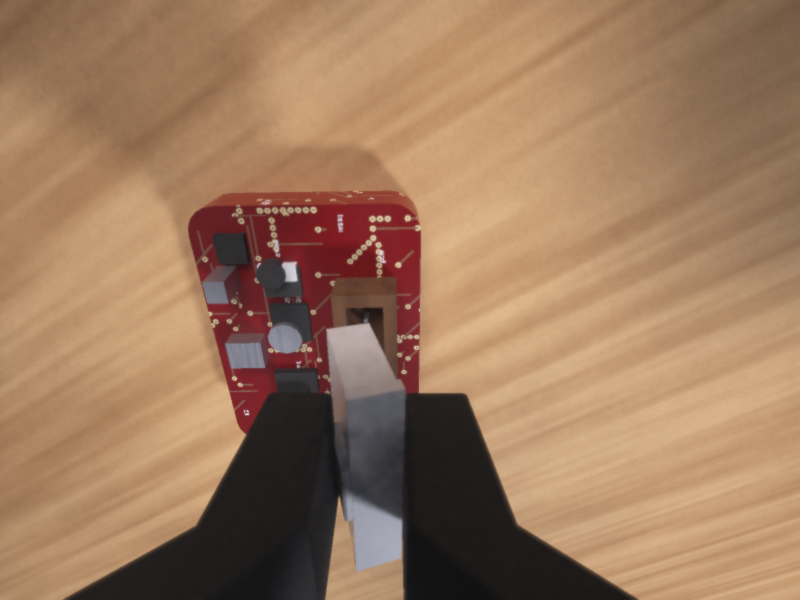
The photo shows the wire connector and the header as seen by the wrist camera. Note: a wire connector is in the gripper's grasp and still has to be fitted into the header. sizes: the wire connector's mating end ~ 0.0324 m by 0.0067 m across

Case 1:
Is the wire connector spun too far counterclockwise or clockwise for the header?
Clockwise
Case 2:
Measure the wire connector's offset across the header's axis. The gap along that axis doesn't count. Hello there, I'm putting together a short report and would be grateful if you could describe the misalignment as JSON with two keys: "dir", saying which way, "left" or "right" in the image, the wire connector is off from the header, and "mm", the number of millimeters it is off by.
{"dir": "left", "mm": 2.6}
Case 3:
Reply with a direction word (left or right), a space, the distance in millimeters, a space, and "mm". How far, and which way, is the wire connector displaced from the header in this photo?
left 2.6 mm
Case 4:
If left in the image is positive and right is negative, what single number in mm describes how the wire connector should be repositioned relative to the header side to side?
-2.6 mm
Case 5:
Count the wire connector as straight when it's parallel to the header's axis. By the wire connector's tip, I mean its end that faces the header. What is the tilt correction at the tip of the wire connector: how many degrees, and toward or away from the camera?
2° toward the camera
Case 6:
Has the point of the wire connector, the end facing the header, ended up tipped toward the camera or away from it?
Away from it
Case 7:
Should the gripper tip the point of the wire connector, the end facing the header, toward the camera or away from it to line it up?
Toward the camera
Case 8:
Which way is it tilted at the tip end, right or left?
left
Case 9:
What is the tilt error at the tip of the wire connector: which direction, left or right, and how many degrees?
Left, 16°
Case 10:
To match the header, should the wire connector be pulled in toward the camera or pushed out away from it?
Pushed out
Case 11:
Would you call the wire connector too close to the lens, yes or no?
Yes
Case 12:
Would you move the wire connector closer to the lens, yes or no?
No
